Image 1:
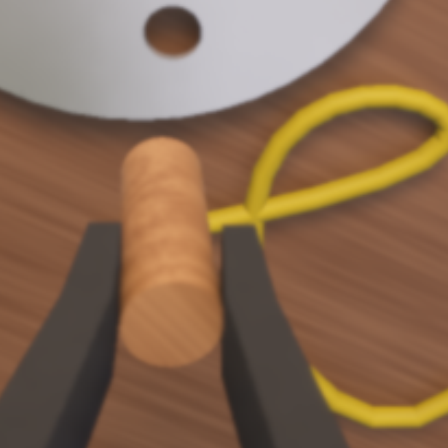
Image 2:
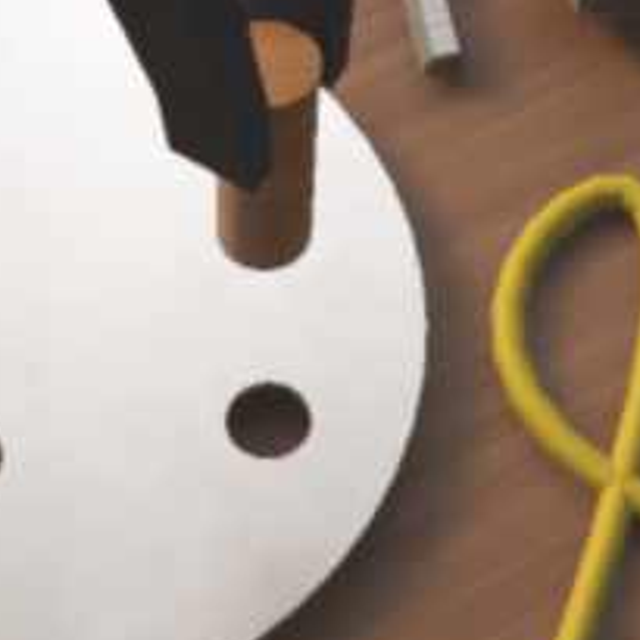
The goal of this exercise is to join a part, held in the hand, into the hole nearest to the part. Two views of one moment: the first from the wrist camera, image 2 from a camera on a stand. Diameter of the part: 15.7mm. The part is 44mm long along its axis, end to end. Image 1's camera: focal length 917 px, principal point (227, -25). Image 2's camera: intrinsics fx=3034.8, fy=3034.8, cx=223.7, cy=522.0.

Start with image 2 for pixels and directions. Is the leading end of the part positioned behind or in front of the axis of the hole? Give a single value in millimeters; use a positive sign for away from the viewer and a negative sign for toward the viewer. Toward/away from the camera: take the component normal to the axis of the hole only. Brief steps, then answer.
Image 2: leading end at (263, 231), hole at (268, 420)
Image 1: leading end at (161, 173), hole at (172, 32)
Let g be the gap along the axis, d the offset away from image 2's camera, and s the offset to the right in image 2
s ≈ 0.5 mm
In image 2 it looks 30.5 mm out along the axis: 0.45 g + 0.89 d = 30.5
In image 1 it looks 27.7 mm out along the axis: 0.39 g - 0.56 d + 0.73 s = 27.7
Solving: g = 69.1 mm, d = -0.7 mm
So: -0.7
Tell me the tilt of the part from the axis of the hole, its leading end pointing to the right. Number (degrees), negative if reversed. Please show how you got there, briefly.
Leading end at (263, 231)
30 mm back along its center line: (266, 118)
If it were straight, that would be at (260, 130)
The difference has a component of 7.3 px to the right
At about 6.56 px/mm, that's 7.3 / 6.56 = 1.1 mm
Its rear end leans asin(1.1 / 30) = 2° that way, so its leading end points to the left
So: -2
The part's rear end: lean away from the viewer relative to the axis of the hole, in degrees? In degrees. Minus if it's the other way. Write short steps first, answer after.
If it were straight, the part would be seen about 31° from end-on
It's seen about 35° from end-on
Its rear end leans 35 - 31 = 4° away from the viewer, so its leading end points toward the viewer
So: +4
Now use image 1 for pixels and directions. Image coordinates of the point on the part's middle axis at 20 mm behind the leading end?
(165, 233)
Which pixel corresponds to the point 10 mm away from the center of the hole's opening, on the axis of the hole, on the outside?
(171, 48)
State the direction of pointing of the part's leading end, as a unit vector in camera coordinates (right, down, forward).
[-0.11, -0.33, 0.94]
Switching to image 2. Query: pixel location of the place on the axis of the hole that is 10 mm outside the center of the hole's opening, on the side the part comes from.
(267, 394)
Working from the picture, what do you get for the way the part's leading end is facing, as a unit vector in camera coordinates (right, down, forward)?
[0.00, 0.49, 0.87]
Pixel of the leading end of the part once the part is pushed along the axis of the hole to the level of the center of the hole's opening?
(271, 423)
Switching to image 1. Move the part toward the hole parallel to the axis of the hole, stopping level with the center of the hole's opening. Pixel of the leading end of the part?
(171, 35)
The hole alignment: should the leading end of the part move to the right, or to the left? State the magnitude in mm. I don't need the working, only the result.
right, 0.3 mm
